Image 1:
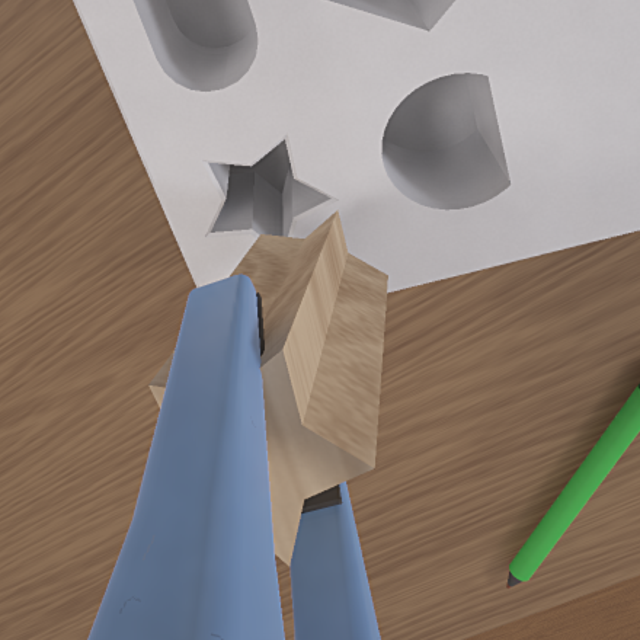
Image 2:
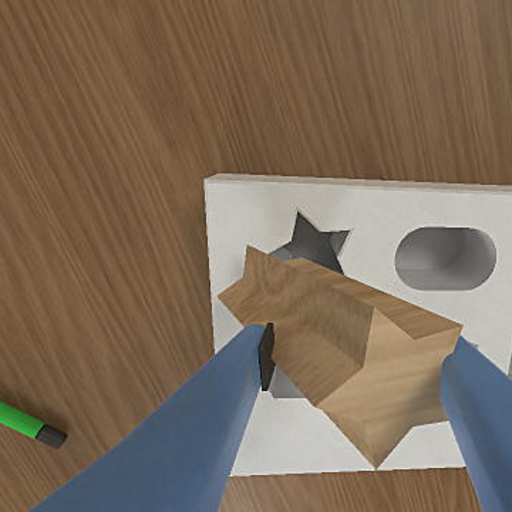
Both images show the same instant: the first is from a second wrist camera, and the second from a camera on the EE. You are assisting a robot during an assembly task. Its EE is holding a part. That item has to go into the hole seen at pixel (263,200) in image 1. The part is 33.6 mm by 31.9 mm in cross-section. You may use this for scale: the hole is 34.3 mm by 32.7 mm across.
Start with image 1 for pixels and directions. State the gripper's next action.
Tilt the part's rear end 8 deg right and 16 deg away from the camera, pivoting on its tip. Roll it 3 deg clockwise, as seen from its rear end. Shift the part 13.3 mm left and 14.0 mm towards the camera. Then guide it straight in.
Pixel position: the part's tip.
(317, 273)
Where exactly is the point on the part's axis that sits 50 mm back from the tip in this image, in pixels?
(290, 344)
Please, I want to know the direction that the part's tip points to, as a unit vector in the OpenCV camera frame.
[0.25, -0.21, 0.94]
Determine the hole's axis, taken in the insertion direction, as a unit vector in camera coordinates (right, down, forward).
[0.09, -0.48, 0.88]
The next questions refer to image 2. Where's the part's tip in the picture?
(266, 290)
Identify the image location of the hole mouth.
(312, 257)
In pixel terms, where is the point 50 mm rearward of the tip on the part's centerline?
(316, 326)
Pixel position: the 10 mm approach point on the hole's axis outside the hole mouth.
(313, 262)
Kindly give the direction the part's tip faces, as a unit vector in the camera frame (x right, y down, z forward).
[-0.43, -0.29, 0.86]
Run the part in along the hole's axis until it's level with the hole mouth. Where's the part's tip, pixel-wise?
(267, 279)
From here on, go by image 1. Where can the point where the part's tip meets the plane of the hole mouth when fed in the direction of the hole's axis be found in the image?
(314, 243)
